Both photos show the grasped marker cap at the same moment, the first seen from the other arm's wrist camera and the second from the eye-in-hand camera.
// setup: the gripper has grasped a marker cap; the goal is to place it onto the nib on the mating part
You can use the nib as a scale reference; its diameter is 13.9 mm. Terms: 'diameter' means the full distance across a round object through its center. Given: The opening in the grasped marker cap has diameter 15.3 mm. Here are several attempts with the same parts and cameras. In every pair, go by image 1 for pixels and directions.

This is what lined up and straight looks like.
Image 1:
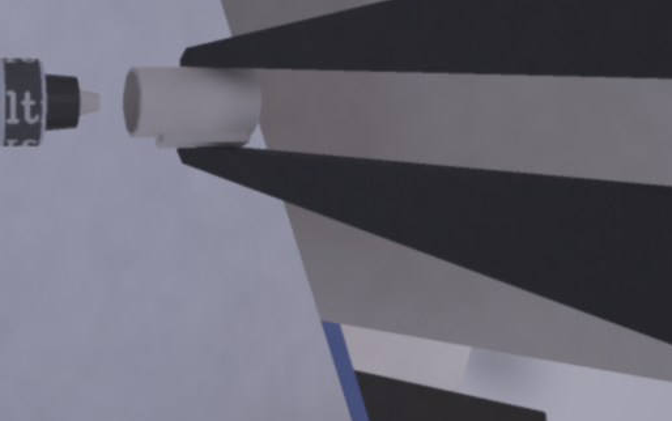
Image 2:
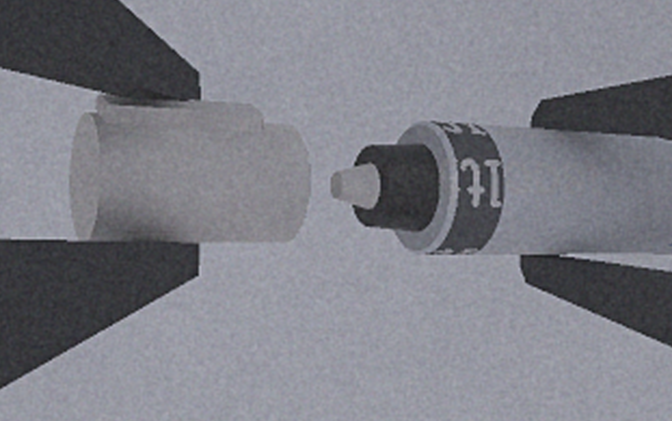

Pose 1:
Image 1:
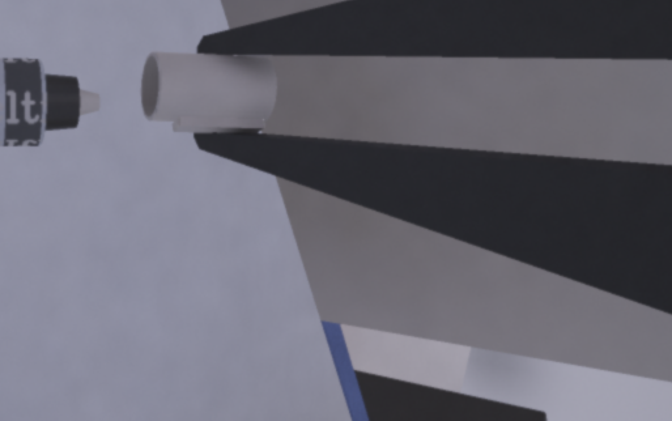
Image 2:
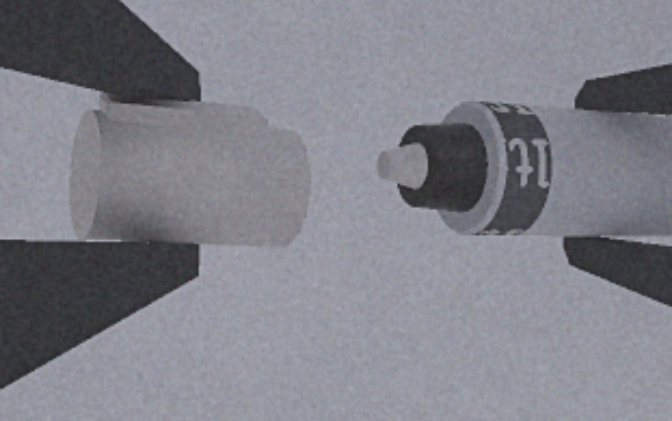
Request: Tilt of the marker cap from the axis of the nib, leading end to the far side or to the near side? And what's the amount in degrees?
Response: 0°
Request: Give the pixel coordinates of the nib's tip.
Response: (98, 102)
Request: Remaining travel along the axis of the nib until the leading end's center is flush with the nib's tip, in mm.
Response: 13.9 mm
